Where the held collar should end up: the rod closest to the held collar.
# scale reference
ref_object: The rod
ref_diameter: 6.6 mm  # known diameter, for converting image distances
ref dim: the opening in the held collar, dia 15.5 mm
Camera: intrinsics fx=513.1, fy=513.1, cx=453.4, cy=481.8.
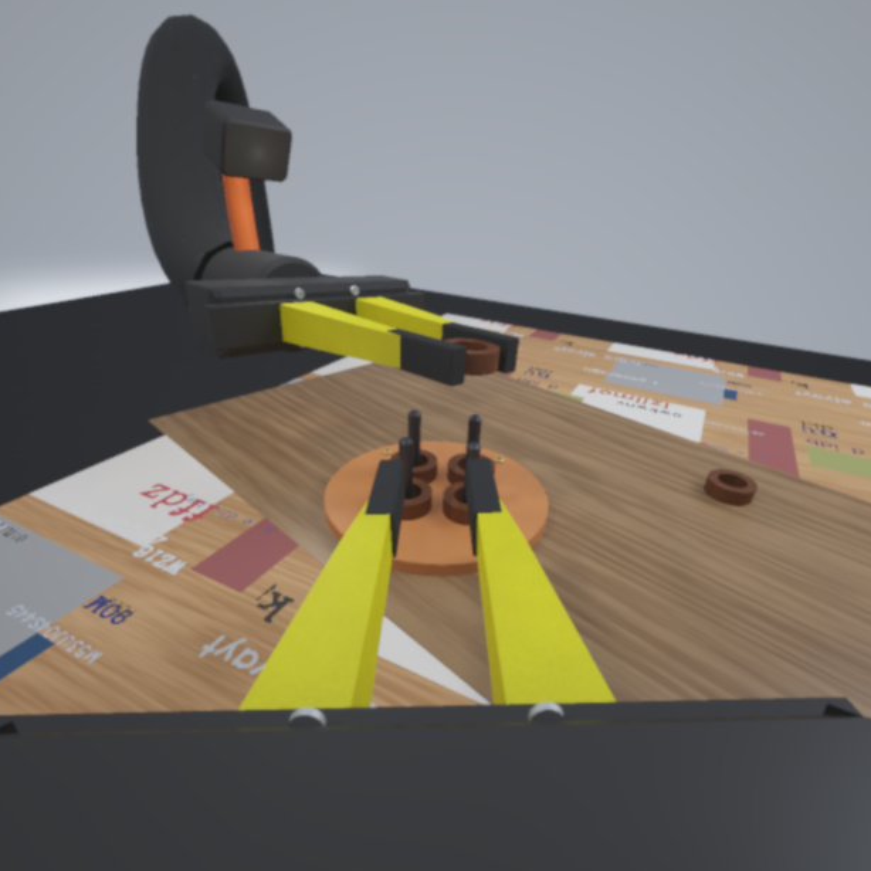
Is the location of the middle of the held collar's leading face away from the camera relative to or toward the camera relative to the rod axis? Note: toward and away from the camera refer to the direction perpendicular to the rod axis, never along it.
Away

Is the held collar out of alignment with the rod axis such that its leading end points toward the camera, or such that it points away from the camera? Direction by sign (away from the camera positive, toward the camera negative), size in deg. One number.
-3

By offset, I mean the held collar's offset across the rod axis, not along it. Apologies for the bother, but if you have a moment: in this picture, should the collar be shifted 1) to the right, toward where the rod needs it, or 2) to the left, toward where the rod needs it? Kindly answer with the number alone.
1

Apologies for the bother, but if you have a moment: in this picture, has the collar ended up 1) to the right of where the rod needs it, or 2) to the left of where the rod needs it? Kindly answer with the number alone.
2

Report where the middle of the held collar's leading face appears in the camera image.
[467, 366]

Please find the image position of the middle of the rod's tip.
[473, 443]

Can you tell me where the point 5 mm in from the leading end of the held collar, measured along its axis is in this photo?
[468, 355]

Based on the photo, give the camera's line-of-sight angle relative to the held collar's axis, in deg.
74°

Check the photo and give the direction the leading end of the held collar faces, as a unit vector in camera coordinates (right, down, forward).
[-0.08, 0.88, 0.47]

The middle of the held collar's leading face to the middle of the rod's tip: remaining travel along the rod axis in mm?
33.4 mm

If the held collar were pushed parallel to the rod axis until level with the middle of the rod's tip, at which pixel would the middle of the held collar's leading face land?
[462, 437]
